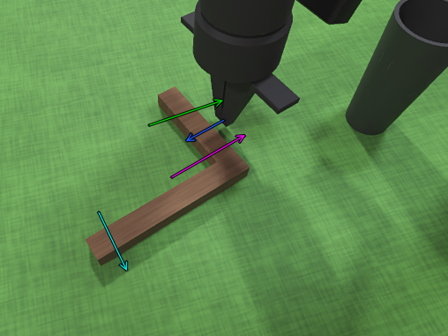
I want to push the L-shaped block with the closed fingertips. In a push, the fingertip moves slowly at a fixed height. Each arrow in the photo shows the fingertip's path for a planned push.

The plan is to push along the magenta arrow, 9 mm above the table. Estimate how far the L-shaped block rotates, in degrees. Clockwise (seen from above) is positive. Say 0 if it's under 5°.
0
